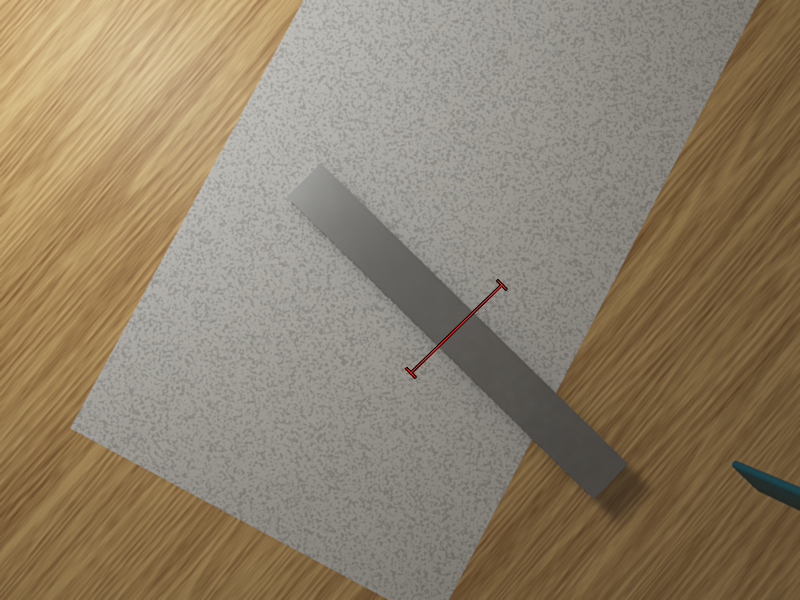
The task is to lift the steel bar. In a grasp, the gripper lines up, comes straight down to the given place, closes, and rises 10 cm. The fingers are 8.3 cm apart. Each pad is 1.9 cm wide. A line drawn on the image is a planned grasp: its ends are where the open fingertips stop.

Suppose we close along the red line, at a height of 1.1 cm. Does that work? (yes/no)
yes
